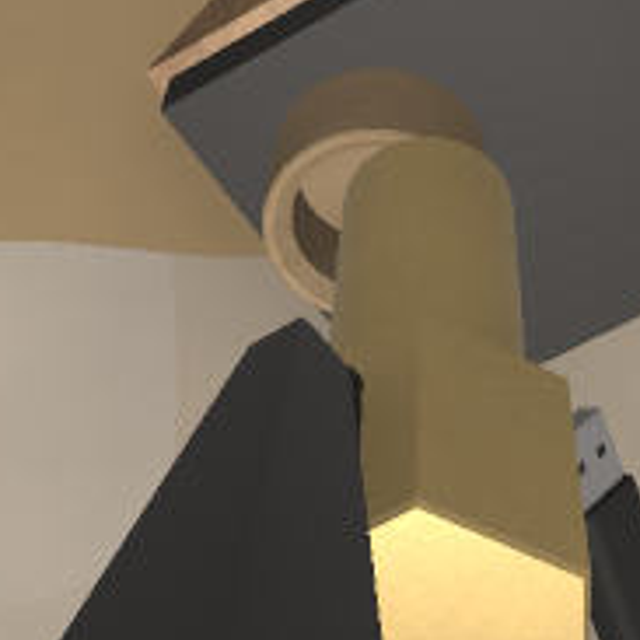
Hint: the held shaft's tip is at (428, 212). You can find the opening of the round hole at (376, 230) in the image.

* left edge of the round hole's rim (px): (290, 228)
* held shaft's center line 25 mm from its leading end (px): (426, 337)
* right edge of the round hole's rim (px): (462, 232)
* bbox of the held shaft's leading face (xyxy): [343, 137, 512, 284]
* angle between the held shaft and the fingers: 3°
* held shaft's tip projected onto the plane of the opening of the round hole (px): (428, 186)
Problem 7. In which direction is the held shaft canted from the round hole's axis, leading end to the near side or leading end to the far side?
far side
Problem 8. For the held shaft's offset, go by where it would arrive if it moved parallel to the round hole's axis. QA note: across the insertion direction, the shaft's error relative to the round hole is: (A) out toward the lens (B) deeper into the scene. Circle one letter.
A
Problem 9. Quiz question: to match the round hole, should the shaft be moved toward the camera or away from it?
Away from it
